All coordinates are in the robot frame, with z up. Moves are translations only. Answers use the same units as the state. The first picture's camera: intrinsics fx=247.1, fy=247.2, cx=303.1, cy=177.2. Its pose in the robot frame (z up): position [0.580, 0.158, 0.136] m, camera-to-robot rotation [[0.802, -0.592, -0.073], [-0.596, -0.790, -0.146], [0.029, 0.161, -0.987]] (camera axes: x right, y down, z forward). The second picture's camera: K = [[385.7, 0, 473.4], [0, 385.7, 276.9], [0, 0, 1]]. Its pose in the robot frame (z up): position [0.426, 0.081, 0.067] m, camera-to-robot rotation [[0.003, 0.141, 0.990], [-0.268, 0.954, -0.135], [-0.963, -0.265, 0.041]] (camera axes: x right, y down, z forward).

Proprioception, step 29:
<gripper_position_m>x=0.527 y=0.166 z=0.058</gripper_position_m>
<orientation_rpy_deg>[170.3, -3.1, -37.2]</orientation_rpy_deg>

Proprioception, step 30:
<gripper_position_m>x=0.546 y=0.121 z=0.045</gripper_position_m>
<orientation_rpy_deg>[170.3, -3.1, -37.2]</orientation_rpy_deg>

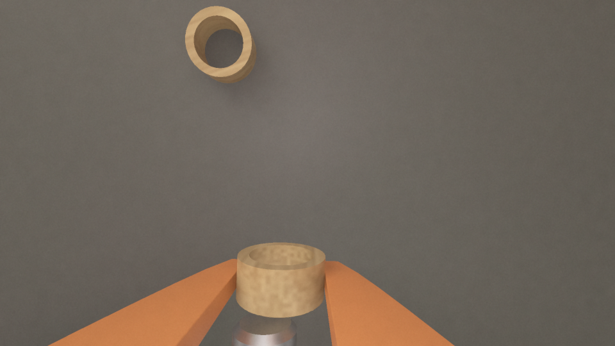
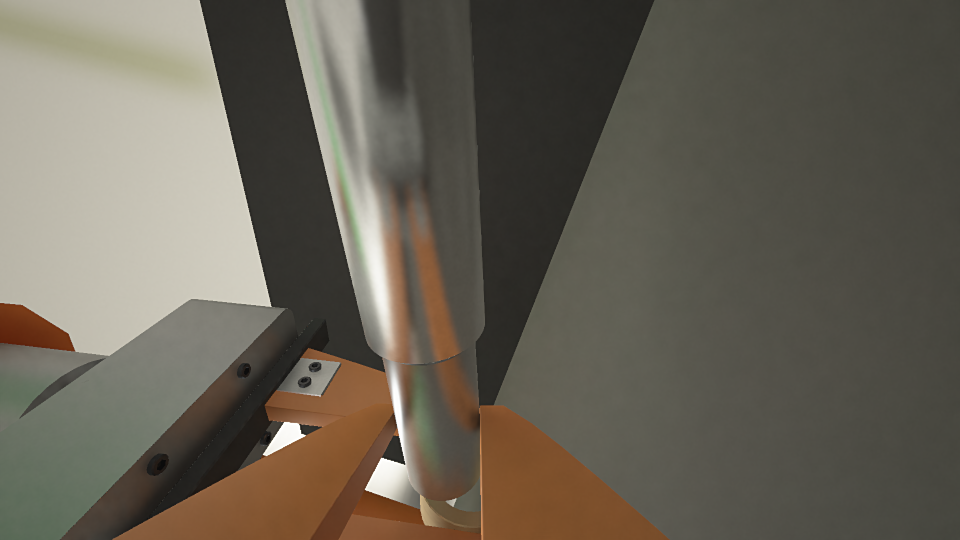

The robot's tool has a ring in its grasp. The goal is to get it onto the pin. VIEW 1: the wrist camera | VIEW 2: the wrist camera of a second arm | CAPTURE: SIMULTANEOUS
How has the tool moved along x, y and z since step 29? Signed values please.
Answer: x=0.019 y=-0.045 z=-0.013
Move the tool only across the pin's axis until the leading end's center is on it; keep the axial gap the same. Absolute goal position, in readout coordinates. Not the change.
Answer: x=0.544 y=0.125 z=0.051
